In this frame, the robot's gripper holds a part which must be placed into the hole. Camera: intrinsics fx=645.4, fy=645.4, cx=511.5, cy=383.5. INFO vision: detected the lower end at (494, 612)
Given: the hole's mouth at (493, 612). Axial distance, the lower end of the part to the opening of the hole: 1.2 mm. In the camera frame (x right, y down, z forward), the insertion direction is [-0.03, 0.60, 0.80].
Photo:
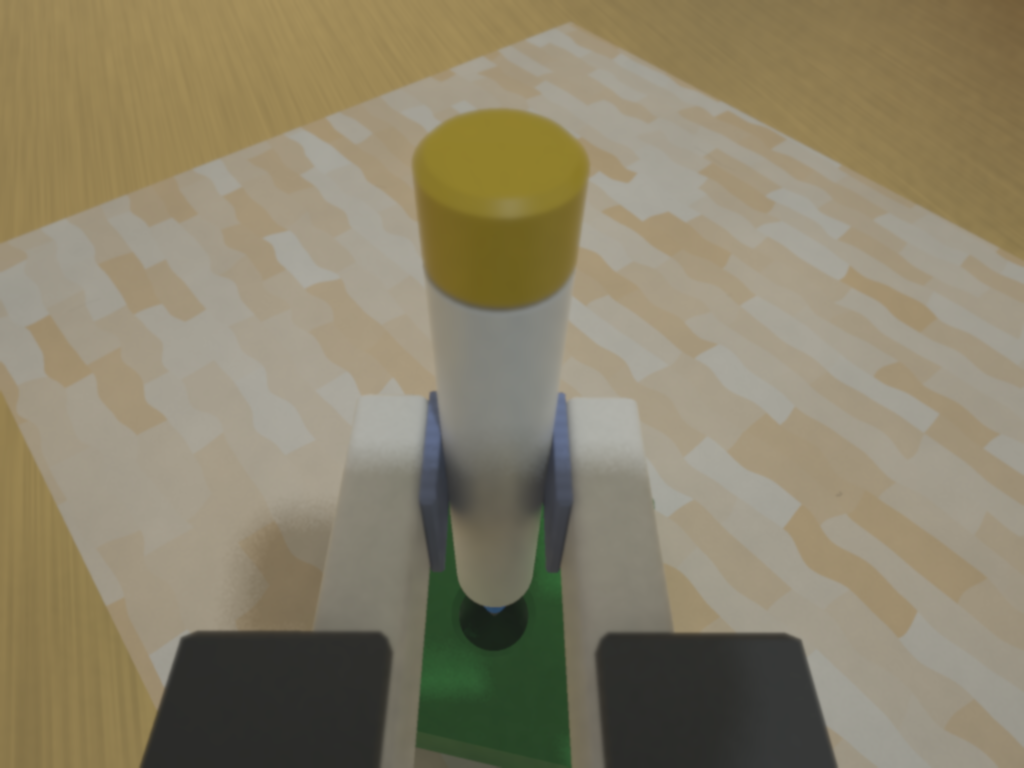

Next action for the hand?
It's lined up and straight, so push it straight in.
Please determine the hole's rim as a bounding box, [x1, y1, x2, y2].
[458, 578, 528, 648]
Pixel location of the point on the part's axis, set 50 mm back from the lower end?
(495, 516)
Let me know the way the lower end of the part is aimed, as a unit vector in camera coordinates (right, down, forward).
[-0.03, 0.60, 0.80]
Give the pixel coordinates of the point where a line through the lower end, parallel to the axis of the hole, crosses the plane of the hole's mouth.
(494, 614)
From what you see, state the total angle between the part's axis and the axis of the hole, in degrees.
0.1 degrees
